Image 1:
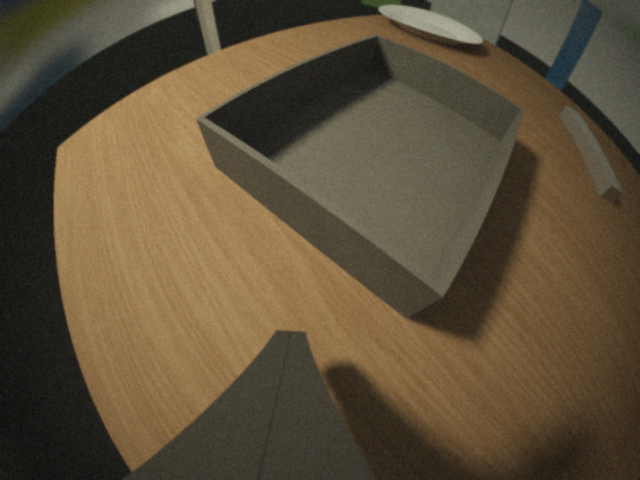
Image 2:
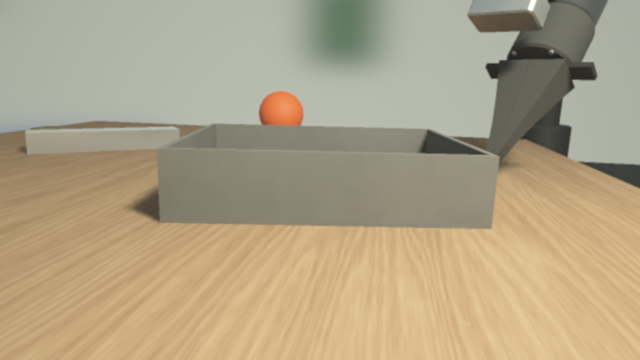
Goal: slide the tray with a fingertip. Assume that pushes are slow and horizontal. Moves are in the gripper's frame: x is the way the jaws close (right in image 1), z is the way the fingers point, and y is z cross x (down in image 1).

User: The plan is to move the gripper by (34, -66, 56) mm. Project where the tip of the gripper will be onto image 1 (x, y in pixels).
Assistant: (363, 177)

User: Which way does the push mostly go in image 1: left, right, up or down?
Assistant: up

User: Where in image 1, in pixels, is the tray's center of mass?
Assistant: (389, 131)

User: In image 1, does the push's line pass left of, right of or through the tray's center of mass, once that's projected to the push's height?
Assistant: Through it

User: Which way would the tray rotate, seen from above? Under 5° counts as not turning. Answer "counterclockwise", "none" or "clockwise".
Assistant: none

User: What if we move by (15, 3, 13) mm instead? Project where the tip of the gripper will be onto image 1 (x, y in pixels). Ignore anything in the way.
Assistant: (327, 329)

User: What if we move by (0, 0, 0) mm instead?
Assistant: (291, 338)
